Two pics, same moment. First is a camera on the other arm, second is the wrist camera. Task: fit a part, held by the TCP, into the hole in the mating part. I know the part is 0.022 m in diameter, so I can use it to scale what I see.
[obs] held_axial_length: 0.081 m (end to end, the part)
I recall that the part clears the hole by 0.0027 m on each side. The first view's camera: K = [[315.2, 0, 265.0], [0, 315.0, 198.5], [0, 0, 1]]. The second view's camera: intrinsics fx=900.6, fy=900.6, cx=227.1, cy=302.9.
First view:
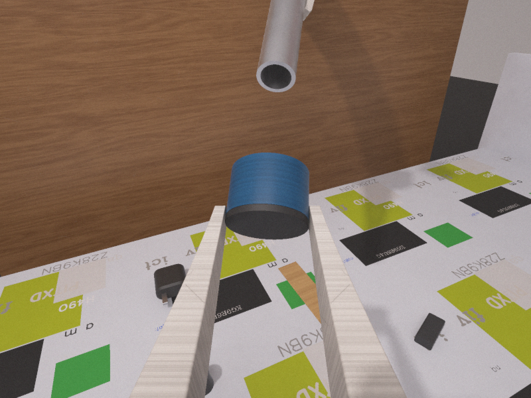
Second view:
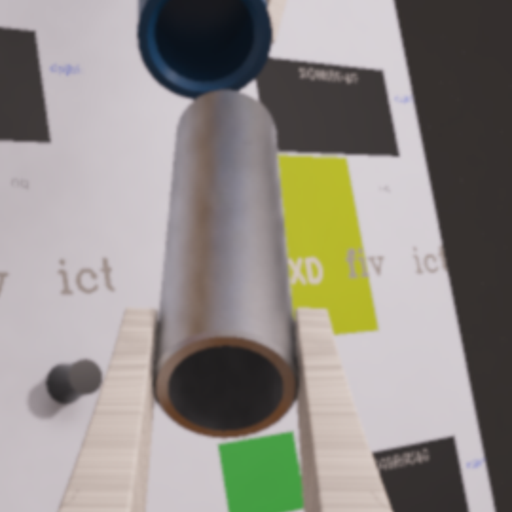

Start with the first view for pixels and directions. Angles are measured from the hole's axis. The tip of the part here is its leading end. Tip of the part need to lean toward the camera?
No

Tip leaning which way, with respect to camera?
Toward the camera.

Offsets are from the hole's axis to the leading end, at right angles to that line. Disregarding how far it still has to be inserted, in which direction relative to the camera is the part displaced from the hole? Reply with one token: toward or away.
toward

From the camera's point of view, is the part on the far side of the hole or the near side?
The near side

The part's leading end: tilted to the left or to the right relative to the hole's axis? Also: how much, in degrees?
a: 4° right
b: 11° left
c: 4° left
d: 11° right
c

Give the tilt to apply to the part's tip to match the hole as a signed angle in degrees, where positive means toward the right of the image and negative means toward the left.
+4°
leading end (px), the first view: (275, 77)
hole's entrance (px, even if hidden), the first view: (270, 173)
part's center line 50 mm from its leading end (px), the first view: (285, 19)
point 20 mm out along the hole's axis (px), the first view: (272, 139)
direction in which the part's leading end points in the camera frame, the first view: [-0.13, 0.89, -0.44]
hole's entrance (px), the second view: (205, 37)
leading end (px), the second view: (225, 137)
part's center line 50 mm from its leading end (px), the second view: (225, 268)
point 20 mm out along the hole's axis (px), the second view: (209, 67)
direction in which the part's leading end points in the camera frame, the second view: [0.00, -0.61, 0.79]
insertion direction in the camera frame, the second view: [-0.07, -0.61, 0.79]
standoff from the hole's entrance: 60.3 mm
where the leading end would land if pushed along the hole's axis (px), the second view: (210, 33)
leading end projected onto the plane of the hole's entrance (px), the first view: (269, 171)

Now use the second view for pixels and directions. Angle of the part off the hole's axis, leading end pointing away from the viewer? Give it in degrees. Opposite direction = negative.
1

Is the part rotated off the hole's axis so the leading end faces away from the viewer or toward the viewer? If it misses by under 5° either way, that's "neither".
neither

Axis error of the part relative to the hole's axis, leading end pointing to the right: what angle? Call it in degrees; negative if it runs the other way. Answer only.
4

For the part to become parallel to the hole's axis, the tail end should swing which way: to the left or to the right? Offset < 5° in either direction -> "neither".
neither
